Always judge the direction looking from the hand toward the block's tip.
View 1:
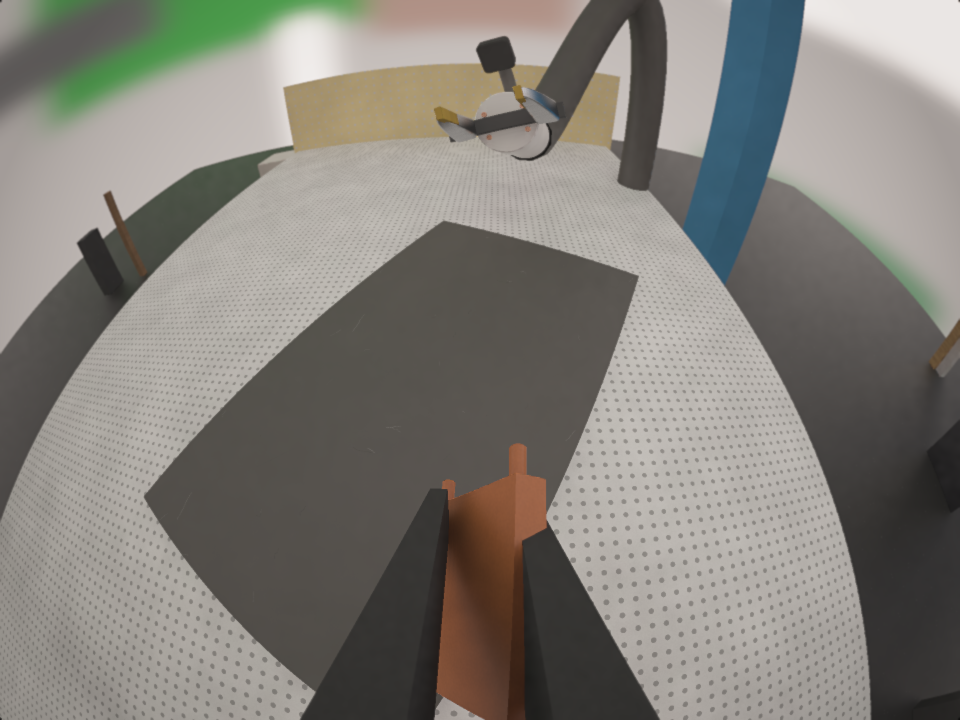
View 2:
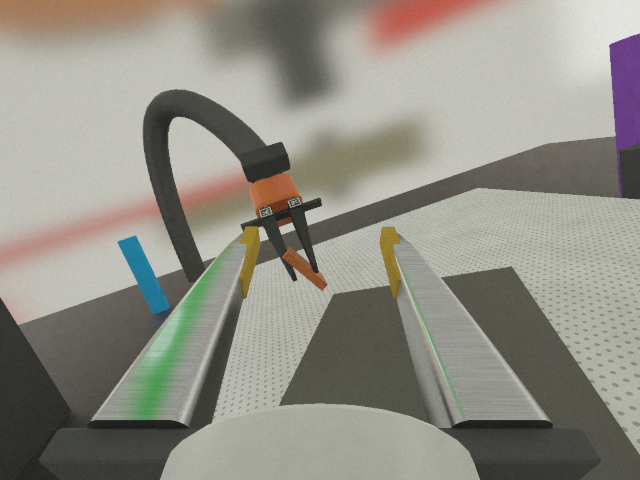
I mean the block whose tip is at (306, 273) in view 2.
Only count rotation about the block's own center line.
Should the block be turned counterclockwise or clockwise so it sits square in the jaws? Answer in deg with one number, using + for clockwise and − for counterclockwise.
-30
